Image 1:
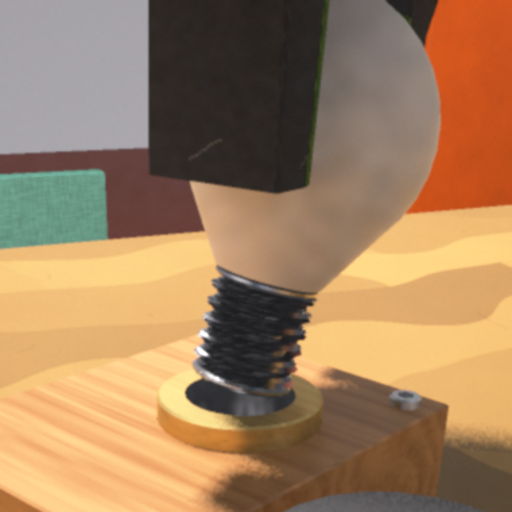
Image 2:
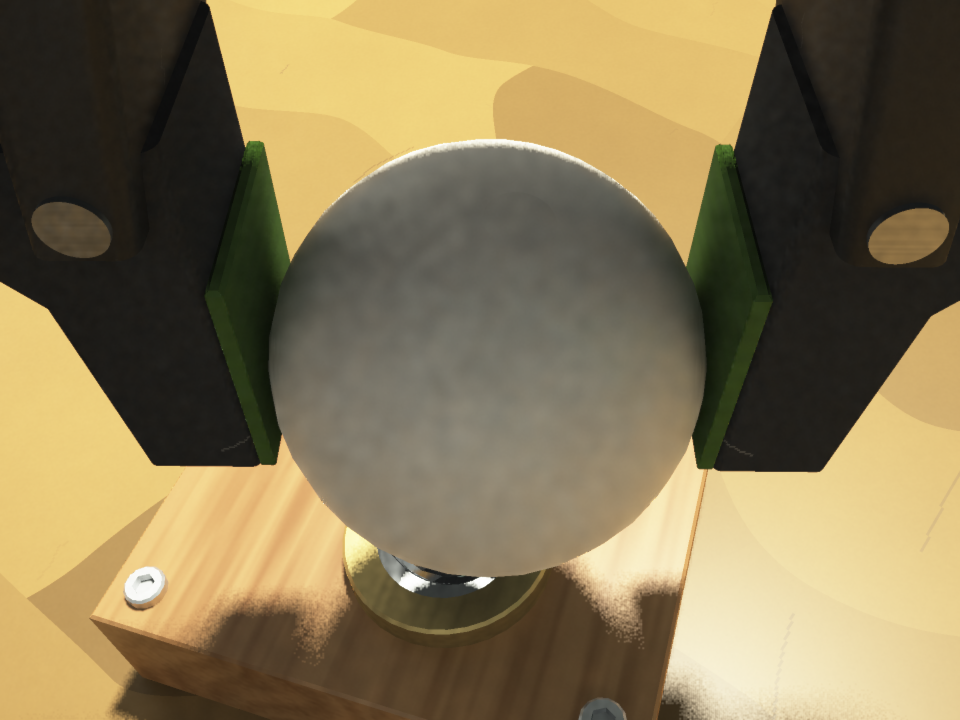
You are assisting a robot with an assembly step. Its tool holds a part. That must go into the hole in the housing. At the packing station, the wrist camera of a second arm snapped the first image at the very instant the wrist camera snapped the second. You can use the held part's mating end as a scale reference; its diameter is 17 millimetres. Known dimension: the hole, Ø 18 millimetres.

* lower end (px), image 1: (240, 380)
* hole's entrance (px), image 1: (240, 393)
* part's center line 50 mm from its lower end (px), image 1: (329, 44)
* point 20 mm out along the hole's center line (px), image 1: (243, 269)
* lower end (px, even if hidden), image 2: (447, 522)
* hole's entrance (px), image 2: (446, 532)
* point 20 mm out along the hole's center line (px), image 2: (427, 438)
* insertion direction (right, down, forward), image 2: [0.08, 0.66, 0.75]
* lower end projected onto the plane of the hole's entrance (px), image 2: (449, 530)
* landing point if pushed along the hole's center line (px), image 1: (239, 392)
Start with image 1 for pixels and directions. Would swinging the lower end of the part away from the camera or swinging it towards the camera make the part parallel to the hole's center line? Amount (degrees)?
away, 7.0°
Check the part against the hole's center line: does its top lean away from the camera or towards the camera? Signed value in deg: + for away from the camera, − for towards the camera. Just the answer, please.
7.0
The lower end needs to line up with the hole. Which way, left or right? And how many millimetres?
0 mm
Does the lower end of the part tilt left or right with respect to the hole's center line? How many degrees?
left, 13.2°
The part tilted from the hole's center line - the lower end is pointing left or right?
left
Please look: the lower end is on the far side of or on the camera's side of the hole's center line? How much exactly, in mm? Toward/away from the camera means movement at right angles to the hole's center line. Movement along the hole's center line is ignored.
0 mm
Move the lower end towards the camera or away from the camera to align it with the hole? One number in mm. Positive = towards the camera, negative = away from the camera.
0
